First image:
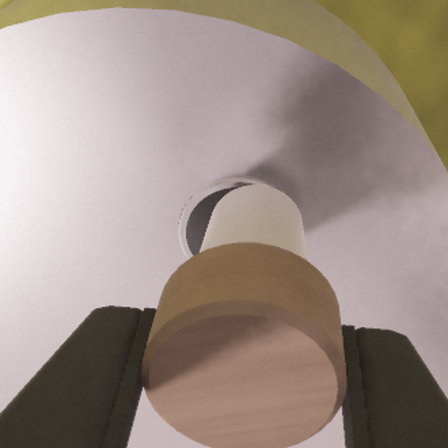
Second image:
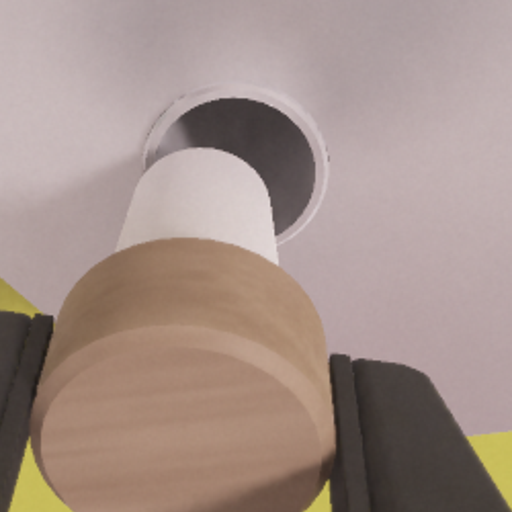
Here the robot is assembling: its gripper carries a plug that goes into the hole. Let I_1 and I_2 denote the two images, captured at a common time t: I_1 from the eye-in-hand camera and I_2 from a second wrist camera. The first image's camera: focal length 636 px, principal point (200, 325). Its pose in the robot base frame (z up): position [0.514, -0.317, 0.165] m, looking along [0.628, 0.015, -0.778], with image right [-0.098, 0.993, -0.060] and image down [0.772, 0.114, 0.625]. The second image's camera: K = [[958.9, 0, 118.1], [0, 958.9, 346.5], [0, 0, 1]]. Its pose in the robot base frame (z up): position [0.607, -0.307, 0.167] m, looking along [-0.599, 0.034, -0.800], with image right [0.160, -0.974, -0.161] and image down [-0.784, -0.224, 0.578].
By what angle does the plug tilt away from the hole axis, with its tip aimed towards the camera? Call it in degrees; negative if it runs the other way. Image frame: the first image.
-1
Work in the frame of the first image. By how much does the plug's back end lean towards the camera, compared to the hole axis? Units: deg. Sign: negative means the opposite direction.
1
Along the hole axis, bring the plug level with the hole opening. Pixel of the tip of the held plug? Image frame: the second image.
(203, 198)
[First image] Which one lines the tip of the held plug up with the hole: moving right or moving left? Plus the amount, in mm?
left, 2.8 mm
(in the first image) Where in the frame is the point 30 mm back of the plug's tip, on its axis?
(244, 357)
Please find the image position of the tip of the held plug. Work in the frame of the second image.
(200, 211)
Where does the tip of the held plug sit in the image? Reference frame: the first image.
(256, 227)
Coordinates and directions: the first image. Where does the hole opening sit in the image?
(237, 234)
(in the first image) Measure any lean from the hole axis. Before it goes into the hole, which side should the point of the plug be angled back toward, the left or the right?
It should be angled back toward the left.
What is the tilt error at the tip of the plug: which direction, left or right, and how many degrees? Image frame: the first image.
Right, 3°
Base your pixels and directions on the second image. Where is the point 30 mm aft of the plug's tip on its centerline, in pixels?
(183, 409)
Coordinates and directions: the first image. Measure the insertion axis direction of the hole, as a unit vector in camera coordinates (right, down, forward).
[0.06, -0.63, 0.78]
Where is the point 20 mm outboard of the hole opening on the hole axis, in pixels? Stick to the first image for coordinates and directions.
(235, 313)
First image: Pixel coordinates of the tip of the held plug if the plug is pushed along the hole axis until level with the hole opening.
(255, 218)
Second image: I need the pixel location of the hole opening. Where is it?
(233, 175)
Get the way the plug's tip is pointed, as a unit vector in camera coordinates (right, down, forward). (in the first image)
[0.11, -0.60, 0.79]
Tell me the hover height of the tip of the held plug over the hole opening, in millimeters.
2.8 mm
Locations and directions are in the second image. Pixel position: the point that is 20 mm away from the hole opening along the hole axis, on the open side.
(217, 280)
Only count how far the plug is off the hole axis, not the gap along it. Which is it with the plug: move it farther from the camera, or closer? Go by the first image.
Move it farther from the camera, 2.9 mm.
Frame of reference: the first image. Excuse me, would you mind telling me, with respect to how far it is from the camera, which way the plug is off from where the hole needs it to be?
Too near the camera
